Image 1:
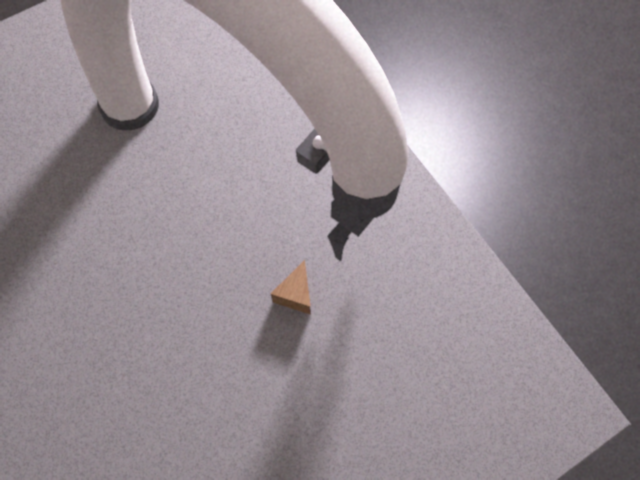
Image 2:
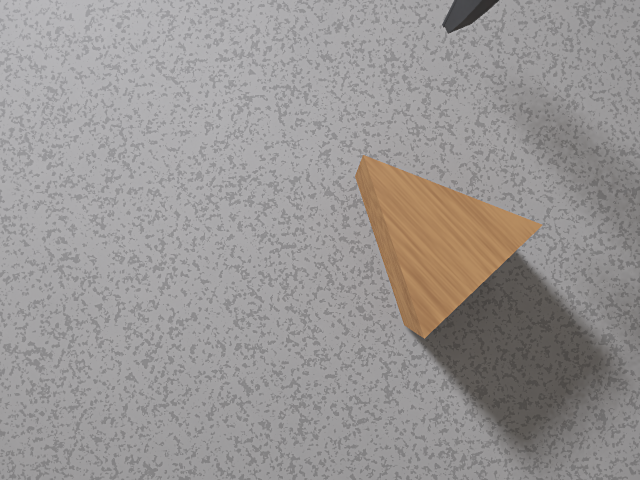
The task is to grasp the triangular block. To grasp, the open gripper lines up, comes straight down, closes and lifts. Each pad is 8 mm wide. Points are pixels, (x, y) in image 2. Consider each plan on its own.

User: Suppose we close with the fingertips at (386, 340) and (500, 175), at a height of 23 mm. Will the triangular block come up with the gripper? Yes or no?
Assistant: Yes

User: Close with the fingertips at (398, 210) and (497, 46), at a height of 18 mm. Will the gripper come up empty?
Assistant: Yes

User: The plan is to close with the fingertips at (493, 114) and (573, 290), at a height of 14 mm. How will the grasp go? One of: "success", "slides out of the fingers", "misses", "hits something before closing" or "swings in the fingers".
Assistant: misses

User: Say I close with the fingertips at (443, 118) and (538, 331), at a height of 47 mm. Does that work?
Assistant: No.

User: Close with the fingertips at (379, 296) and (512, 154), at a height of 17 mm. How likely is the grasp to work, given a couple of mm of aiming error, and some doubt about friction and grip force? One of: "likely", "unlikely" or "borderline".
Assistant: likely
